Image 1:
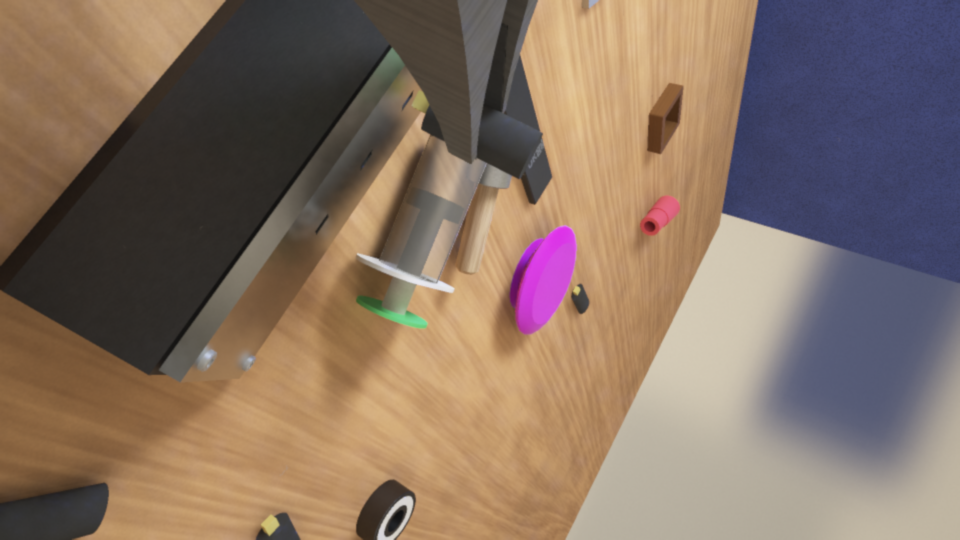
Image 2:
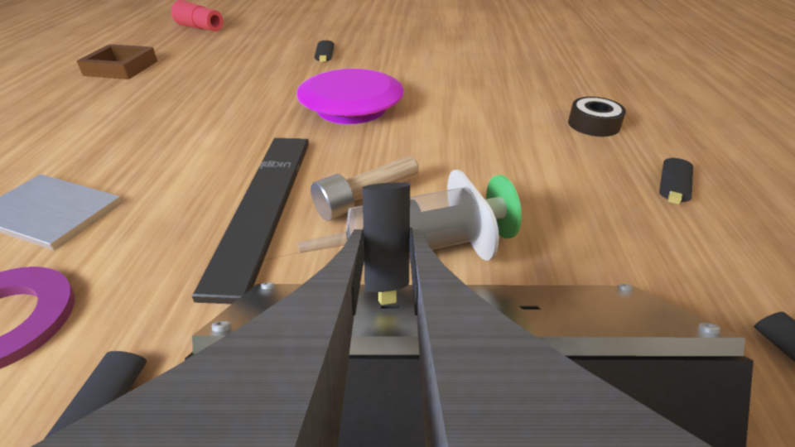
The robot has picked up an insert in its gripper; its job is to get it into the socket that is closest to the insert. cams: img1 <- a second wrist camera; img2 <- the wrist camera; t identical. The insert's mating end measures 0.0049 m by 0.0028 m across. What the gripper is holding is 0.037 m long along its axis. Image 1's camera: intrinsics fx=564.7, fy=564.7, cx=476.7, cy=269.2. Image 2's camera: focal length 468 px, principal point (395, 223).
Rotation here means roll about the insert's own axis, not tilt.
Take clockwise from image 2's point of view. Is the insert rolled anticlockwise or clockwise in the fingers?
Anticlockwise
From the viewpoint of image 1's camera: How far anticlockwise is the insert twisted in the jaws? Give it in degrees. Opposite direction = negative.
+21
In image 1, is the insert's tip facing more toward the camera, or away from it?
Away
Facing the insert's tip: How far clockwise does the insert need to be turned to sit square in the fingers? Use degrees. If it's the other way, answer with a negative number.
-21
